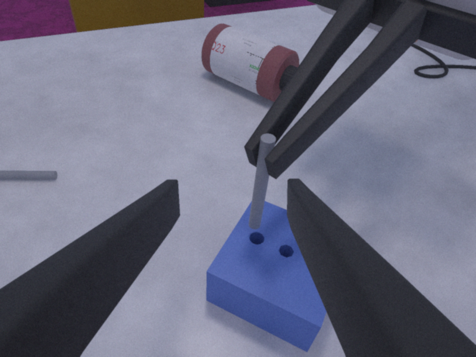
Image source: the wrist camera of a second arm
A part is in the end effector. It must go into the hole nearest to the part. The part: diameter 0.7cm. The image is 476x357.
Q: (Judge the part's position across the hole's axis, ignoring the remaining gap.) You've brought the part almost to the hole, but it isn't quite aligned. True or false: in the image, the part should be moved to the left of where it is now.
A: False
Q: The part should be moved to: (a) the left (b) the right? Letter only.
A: b
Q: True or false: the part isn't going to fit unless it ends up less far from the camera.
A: True
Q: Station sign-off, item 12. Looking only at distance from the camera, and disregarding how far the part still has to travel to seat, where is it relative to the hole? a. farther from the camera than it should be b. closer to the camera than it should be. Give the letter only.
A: a
